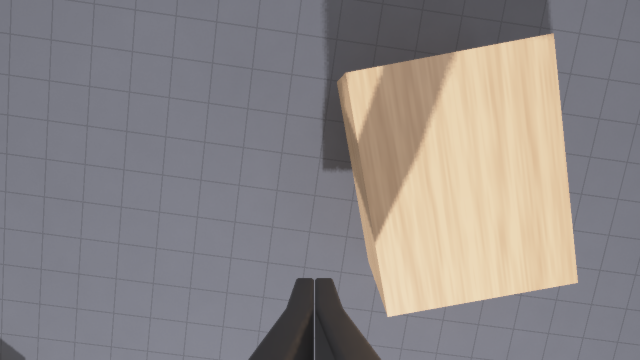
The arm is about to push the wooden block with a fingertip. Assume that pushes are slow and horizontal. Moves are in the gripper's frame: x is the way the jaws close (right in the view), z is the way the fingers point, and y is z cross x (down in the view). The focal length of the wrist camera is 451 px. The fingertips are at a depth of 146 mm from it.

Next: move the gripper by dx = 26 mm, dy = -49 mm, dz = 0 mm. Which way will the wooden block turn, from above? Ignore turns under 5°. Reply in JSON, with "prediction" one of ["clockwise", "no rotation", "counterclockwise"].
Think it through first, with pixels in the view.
The push goes from (314, 310) to (399, 159).
In the view, it goes mostly up.
The center of mass is at (442, 170). Projected to the push's height, it's at (462, 179).
The push's line passes left of the center of mass.
Pushing up, left of the center of mass, turns it clockwise.
Answer: {"prediction": "clockwise"}

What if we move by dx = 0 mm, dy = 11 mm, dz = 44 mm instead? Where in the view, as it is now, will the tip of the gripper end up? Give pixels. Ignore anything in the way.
(314, 287)

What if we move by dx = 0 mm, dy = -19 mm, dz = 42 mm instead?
(314, 221)

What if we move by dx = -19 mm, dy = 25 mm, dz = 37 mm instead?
(269, 328)

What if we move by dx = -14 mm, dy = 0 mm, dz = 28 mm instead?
(278, 277)

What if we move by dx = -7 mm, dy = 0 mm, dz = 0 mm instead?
(294, 311)
